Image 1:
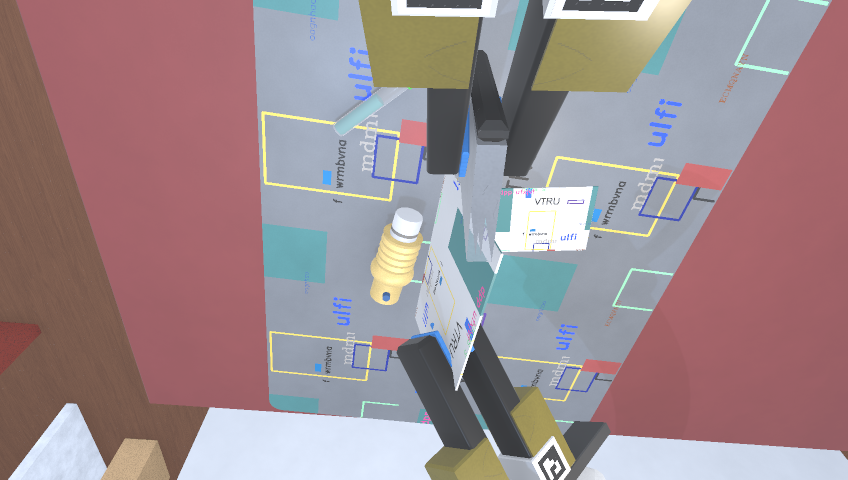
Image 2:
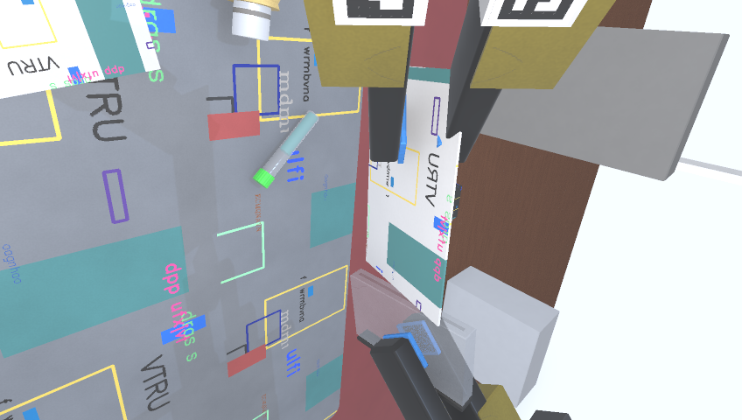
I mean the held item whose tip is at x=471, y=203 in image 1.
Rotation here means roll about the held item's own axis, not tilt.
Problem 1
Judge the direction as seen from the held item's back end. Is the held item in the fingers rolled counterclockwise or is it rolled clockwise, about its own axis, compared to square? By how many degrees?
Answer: counterclockwise, 30 degrees
